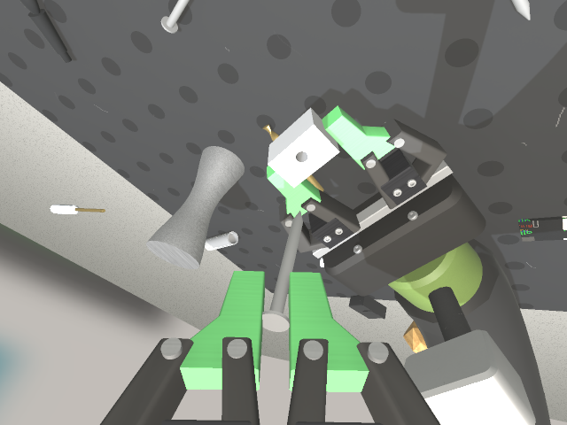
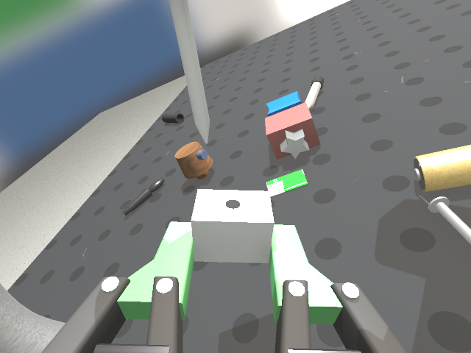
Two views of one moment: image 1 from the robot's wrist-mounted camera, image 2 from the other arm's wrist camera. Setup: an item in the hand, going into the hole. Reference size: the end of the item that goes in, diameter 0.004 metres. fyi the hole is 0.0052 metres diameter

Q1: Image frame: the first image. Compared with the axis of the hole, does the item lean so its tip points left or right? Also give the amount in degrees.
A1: 10.7 degrees right
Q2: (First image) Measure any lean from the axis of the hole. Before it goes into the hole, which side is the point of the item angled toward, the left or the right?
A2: It's angled toward the right.
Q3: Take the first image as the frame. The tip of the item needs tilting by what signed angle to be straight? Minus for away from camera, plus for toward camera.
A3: -1.7°
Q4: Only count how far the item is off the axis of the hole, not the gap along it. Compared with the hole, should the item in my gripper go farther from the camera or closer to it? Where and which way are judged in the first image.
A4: It should go closer to the camera.
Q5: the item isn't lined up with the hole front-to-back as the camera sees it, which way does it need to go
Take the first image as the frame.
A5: forward, toward the camera
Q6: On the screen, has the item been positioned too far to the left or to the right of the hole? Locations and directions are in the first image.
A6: It has been positioned too far to the left.
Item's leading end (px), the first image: (300, 211)
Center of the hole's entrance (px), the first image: (301, 157)
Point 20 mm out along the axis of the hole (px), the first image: (304, 182)
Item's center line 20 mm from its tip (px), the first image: (291, 248)
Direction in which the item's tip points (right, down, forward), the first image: [0.19, -0.63, 0.75]
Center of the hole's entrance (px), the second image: (232, 202)
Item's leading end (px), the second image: (206, 143)
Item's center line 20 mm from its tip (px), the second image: (191, 66)
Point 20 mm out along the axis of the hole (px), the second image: (234, 150)
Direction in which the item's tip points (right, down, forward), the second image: [0.14, 0.88, 0.46]
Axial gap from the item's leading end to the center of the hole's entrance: 25 mm
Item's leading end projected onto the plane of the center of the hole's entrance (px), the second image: (208, 213)
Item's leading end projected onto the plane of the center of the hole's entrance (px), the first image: (298, 177)
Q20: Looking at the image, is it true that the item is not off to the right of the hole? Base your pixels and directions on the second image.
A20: Yes
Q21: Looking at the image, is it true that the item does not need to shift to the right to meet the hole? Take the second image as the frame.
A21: No
